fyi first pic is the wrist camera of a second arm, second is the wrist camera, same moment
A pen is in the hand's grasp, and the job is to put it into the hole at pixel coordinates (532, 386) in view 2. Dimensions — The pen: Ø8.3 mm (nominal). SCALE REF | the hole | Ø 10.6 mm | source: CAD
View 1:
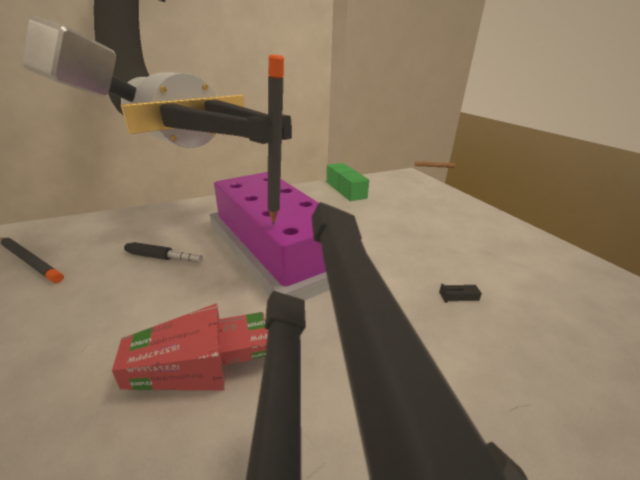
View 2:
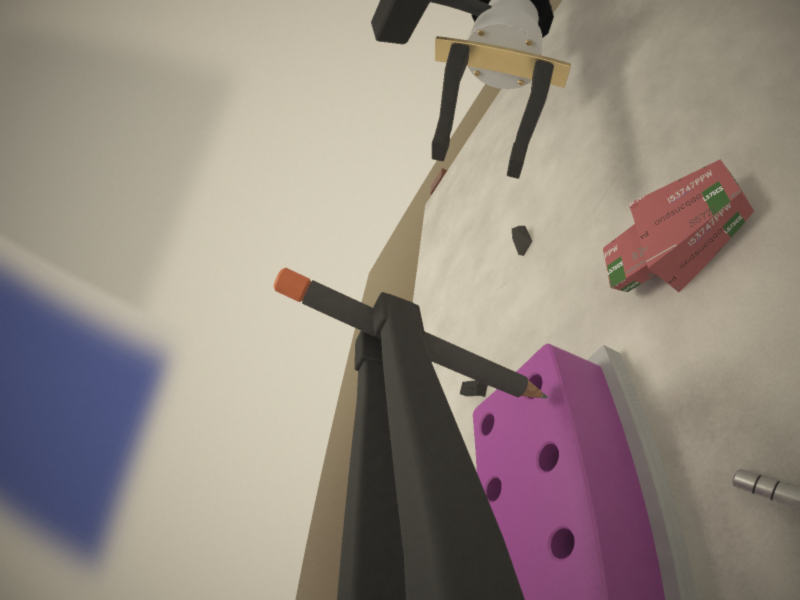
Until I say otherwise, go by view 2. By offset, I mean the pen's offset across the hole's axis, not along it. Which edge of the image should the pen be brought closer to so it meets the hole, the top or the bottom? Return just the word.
top
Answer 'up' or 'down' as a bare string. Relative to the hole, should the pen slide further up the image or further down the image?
up
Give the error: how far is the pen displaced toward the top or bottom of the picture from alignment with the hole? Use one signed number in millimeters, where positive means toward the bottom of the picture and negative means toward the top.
+2.5 mm
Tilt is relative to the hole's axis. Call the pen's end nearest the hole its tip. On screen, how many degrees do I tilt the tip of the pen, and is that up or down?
4°, up
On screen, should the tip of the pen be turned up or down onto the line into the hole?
up
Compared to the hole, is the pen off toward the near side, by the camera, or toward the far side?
Toward the near side, 13.3 mm.
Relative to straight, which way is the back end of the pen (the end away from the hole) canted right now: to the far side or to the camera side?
Far side
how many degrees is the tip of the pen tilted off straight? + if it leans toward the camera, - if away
+5°
